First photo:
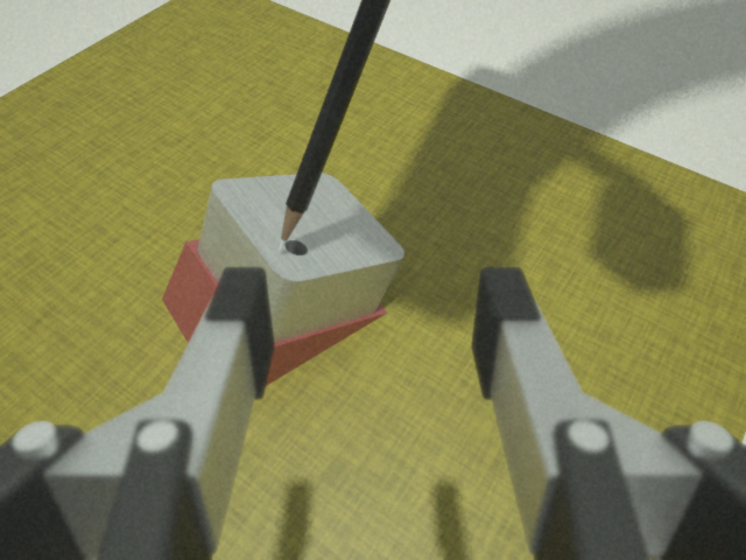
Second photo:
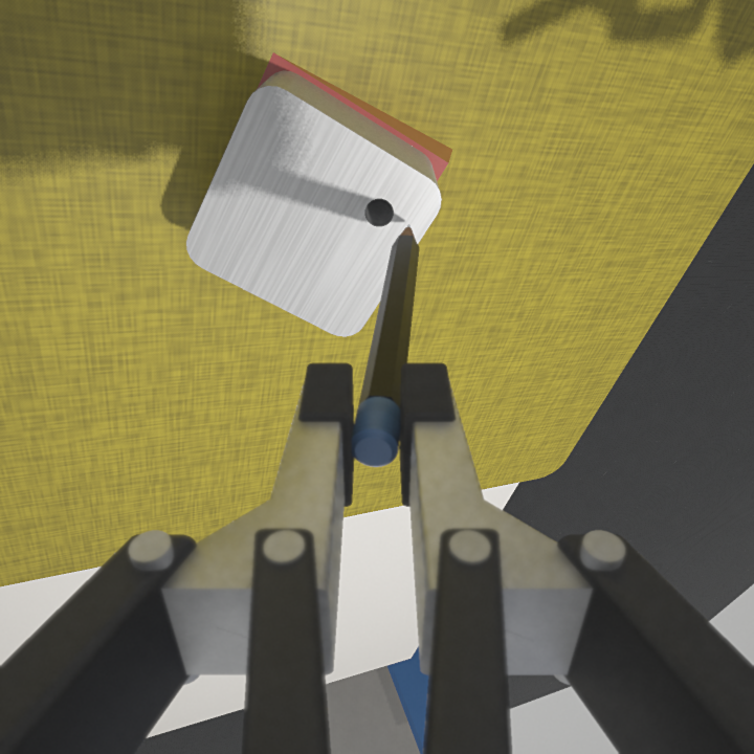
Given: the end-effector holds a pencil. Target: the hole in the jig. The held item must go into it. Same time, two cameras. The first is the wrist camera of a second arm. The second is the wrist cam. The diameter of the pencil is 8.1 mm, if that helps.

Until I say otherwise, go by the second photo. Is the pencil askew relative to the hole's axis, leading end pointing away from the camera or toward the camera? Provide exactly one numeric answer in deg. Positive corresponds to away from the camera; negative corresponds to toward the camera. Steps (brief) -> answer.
If it were straight, the pencil would be seen about 19° from end-on
It's seen about 19° from end-on
Its rear end leans 19 - 19 = 0°
=> 0
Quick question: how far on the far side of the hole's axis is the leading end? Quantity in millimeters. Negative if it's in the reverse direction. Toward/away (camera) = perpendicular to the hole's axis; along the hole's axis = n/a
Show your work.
The second photo: leading end at (409, 225), hole at (379, 212)
The first photo: leading end at (280, 249), hole at (296, 247)
Let g be the gap along the axis, d the offset away from the second photo's camera, and s the offset to the right in the second photo
s ≈ 9.1 mm
In the second photo it looks 4.0 mm out along the axis: 0.31 g + 0.95 d - 0.07 s = 4.0
In the first photo it looks -2.5 mm out along the axis: 0.81 g + 0.11 d - 0.58 s = -2.5
Solving: g = 2.9 mm, d = 3.9 mm
=> 3.9
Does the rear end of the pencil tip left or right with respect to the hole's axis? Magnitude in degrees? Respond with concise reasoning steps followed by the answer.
Leading end at (409, 225)
50 mm back along its center line: (398, 292)
If it were straight, that would be at (417, 294)
The difference has a component of 19.2 px left
At about 4.05 px/mm, that's 19.2 / 4.05 = 4.7 mm
Its rear end leans asin(4.7 / 50) = 5° that way, so its leading end points right
=> left, 5 degrees
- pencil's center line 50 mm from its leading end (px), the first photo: (327, 126)
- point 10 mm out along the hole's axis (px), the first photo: (303, 227)
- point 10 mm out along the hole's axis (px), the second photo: (379, 223)
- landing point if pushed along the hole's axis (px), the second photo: (408, 222)
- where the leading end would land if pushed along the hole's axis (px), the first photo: (278, 255)
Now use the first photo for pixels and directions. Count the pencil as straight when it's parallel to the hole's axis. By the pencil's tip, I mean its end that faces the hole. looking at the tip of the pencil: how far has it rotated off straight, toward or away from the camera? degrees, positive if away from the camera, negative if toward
-5°
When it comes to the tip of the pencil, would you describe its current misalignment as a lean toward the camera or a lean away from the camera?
Toward
